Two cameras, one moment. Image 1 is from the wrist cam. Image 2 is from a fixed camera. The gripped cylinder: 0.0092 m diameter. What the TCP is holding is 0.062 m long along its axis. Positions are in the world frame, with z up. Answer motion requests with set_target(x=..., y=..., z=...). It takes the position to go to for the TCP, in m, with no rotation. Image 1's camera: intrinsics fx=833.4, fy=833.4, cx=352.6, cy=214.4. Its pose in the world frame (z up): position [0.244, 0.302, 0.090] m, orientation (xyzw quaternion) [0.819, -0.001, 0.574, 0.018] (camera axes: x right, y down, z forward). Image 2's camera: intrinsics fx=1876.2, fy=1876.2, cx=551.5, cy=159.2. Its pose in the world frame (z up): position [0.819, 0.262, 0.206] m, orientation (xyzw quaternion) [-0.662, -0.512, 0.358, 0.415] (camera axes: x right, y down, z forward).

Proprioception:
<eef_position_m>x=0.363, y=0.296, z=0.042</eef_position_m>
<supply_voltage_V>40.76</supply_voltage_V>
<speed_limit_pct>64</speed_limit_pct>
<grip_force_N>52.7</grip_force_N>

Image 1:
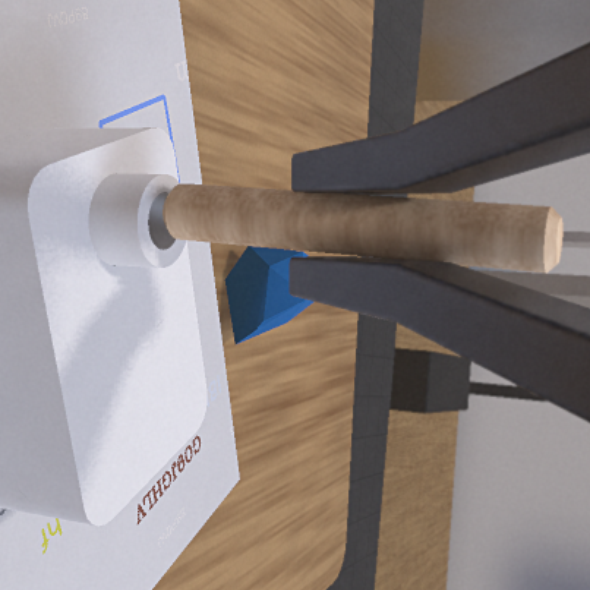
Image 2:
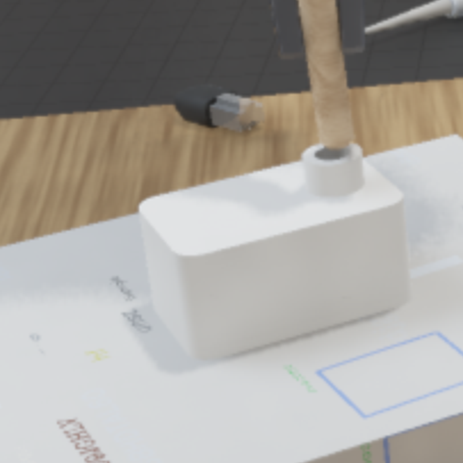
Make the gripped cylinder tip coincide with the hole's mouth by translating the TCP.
set_target(x=0.363, y=0.294, z=0.040)
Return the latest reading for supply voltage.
40.76 V
